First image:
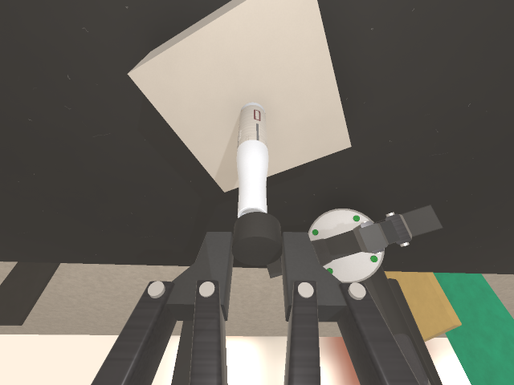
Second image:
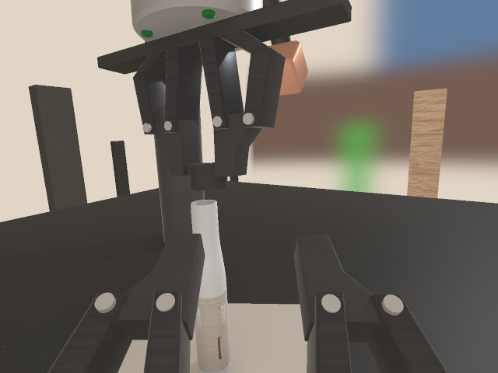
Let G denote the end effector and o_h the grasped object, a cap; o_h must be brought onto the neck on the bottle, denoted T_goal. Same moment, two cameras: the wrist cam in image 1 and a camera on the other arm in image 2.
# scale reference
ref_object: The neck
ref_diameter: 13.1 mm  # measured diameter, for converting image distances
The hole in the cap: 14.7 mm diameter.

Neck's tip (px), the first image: (252, 216)
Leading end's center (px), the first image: (257, 227)
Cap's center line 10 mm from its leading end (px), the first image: (257, 247)
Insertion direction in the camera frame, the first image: [-0.01, -0.71, 0.71]
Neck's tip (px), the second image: (203, 202)
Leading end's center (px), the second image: (208, 187)
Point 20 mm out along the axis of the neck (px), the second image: (201, 162)
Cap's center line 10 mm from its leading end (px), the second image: (208, 167)
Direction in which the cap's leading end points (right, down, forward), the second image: [0.03, 0.99, 0.13]
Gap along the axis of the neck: 7.2 mm
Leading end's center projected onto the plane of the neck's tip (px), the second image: (209, 201)
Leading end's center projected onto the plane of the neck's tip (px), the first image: (257, 213)

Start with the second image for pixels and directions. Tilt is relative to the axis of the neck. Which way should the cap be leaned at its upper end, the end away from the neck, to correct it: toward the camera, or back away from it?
Toward the camera

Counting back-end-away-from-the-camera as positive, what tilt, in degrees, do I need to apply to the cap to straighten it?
-3.2 degrees

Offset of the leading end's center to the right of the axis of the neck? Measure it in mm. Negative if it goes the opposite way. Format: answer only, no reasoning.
3.0

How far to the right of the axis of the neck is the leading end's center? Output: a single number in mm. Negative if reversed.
3.0
